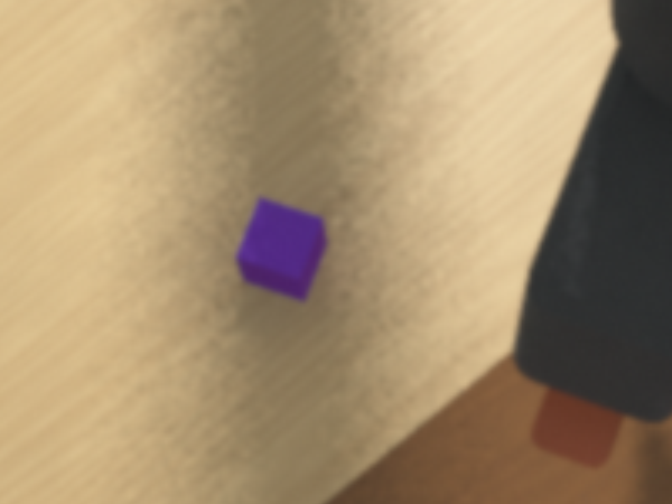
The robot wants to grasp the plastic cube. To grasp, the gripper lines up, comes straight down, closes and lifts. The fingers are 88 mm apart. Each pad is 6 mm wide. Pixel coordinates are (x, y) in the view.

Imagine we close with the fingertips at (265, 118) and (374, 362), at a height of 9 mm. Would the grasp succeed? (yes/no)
no
